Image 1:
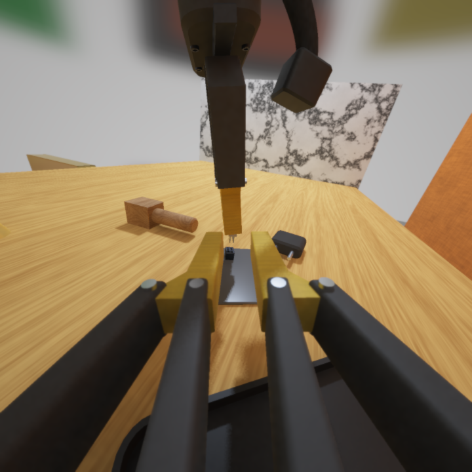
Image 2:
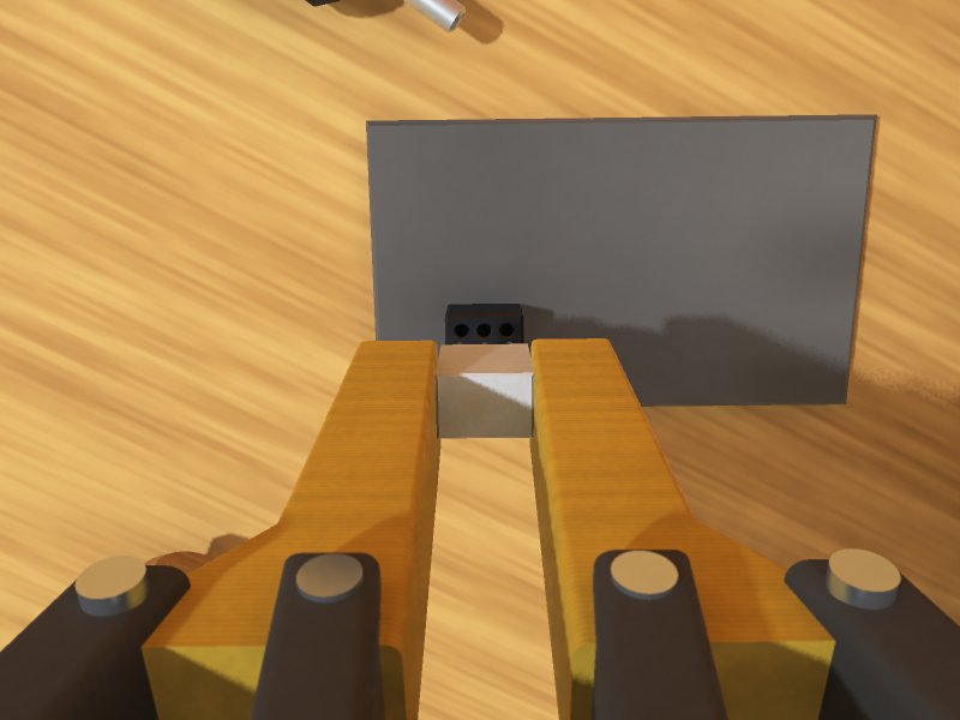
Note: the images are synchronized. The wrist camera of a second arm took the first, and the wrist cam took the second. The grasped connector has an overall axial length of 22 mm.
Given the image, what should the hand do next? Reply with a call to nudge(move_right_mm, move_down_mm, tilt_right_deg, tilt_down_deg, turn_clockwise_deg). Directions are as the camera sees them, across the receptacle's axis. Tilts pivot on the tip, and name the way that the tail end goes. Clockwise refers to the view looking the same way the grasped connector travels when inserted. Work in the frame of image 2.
nudge(0.0, 0.1, 0, 0, 0)
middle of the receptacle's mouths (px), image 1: [229, 249]
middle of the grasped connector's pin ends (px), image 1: [231, 240]
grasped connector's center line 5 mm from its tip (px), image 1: [231, 236]
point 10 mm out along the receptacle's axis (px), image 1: [230, 241]
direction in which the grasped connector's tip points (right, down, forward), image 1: [-0.12, 0.88, 0.45]
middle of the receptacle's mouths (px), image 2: [484, 341]
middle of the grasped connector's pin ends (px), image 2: [484, 358]
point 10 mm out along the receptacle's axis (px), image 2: [484, 358]
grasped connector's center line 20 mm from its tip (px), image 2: [484, 400]
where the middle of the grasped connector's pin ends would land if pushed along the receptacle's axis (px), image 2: [484, 341]
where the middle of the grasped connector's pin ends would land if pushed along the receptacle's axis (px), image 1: [230, 249]
